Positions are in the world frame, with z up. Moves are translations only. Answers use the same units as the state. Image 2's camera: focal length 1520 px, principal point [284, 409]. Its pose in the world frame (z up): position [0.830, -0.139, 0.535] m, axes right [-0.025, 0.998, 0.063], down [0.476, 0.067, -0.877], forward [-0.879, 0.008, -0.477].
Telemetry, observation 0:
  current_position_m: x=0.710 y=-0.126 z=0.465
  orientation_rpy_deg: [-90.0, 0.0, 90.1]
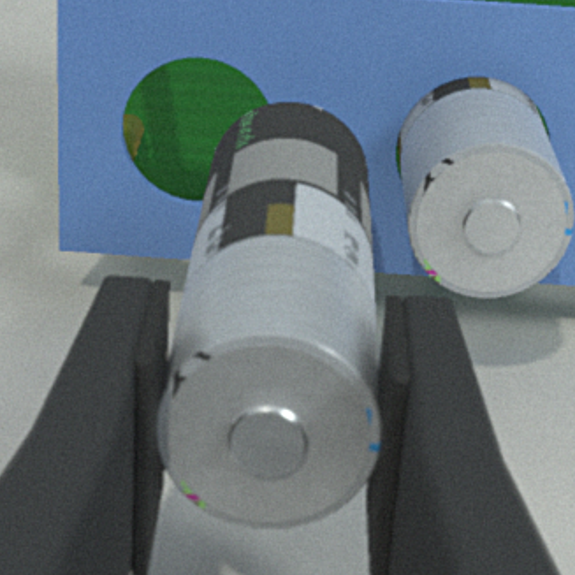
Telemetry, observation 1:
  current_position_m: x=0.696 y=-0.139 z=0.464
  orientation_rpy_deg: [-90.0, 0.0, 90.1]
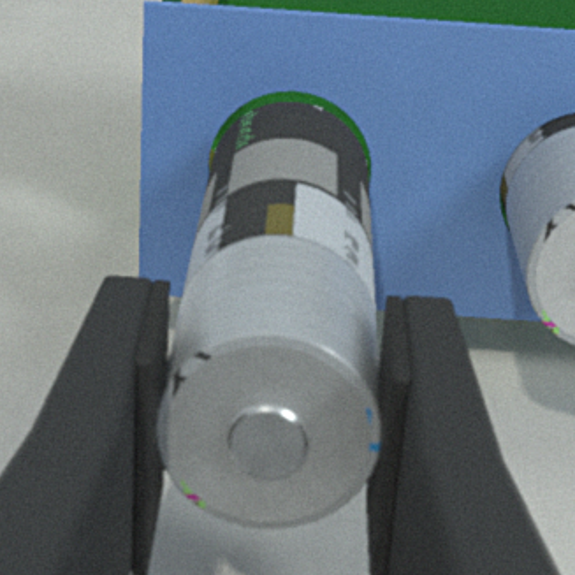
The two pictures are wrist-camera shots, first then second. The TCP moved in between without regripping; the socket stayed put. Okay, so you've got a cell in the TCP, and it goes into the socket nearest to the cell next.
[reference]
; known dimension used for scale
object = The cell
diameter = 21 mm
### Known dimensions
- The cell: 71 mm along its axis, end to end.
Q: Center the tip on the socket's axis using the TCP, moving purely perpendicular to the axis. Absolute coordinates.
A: x=0.696 y=-0.139 z=0.464

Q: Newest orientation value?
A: [-90.0, 0.0, 90.1]

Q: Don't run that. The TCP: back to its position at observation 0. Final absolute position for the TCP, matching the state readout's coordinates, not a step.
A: x=0.710 y=-0.126 z=0.465
